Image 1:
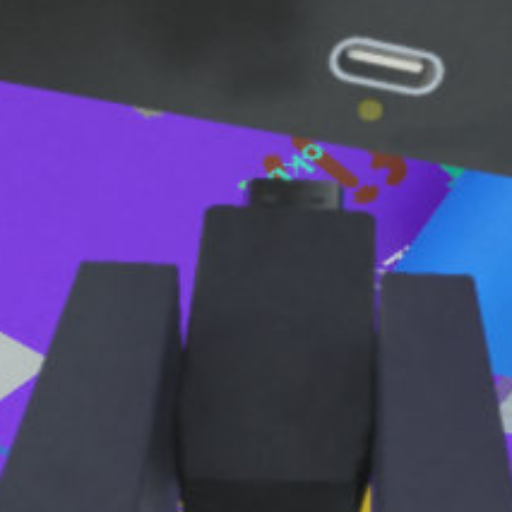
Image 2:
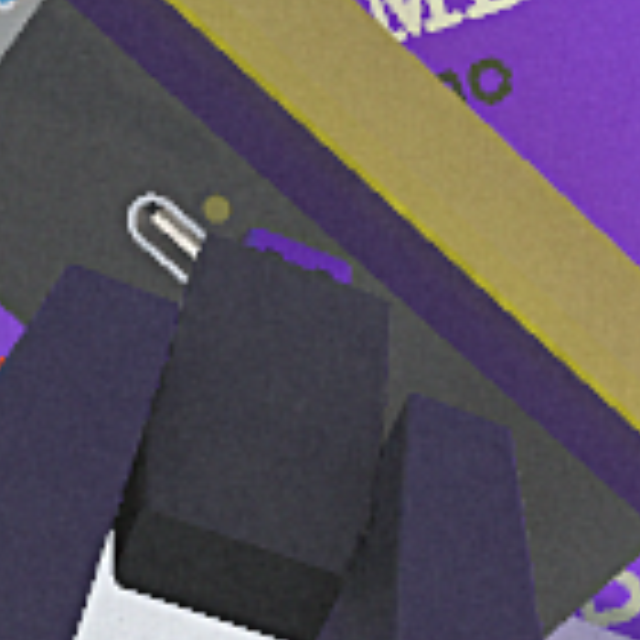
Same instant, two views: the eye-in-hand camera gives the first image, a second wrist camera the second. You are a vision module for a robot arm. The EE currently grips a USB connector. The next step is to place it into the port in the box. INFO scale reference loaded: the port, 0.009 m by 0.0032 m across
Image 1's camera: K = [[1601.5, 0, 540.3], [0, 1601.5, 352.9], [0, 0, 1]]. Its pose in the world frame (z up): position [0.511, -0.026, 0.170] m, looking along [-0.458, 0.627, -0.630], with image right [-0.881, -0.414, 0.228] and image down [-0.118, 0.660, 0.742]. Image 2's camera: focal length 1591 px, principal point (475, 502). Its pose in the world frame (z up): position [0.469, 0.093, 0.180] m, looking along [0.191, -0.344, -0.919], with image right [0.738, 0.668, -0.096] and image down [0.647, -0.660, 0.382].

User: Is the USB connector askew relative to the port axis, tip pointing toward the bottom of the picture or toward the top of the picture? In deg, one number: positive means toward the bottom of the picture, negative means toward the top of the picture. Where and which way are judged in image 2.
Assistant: -8

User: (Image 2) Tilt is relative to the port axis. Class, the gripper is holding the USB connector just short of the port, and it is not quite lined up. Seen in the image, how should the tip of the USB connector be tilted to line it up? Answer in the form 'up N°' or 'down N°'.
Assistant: down 8°

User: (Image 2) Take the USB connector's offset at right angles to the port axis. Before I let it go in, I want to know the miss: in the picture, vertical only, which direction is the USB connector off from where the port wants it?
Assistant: Up

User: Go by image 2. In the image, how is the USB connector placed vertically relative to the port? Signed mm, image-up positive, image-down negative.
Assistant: +2 mm

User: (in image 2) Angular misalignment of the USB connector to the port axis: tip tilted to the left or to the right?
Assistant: Left

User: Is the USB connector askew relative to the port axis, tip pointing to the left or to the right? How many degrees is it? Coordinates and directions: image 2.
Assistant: 9 deg left

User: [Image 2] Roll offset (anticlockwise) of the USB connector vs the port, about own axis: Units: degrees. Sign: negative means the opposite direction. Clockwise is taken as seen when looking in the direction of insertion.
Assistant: +17

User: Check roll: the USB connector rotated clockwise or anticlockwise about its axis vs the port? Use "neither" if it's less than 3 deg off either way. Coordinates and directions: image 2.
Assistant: Anticlockwise
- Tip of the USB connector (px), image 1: (294, 189)
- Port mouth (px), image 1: (387, 66)
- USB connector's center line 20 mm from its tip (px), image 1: (282, 341)
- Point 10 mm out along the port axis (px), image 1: (412, 135)
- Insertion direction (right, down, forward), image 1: [-0.26, -0.68, 0.68]
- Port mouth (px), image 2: (184, 248)
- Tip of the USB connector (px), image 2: (296, 257)
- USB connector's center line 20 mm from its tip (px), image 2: (265, 404)
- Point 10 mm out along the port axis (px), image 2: (139, 290)
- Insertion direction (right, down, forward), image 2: [0.16, -0.44, 0.88]
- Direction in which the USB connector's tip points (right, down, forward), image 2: [0.00, -0.57, 0.82]
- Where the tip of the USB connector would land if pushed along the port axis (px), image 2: (322, 226)
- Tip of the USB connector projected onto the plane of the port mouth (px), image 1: (280, 136)
